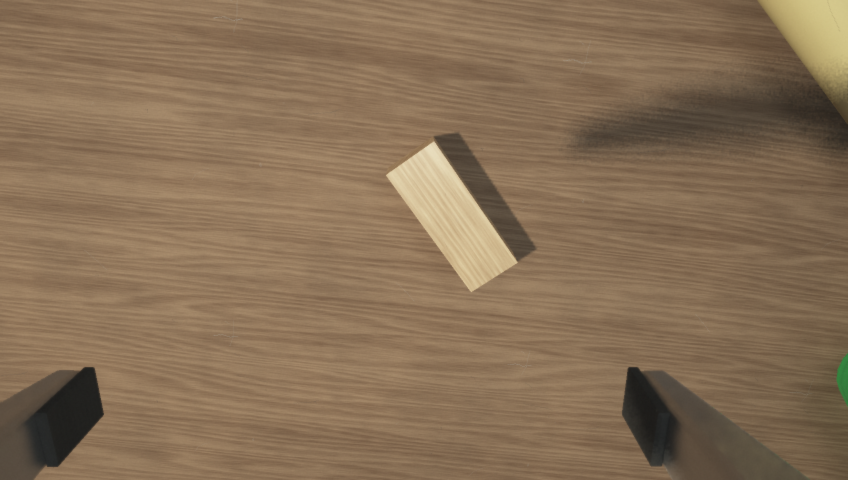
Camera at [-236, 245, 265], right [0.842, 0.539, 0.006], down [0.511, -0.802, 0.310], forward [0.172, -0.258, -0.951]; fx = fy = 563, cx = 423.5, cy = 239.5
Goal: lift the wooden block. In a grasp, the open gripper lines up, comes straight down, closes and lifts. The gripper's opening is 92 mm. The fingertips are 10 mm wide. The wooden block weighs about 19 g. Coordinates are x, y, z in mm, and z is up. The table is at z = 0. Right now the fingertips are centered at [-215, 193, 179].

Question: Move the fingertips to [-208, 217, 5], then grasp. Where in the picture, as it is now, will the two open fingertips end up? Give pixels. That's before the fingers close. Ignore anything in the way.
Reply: [339, 144] and [539, 145]

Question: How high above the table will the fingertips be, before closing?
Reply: 5 mm

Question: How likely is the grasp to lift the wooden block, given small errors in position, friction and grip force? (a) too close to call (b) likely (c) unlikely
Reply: c
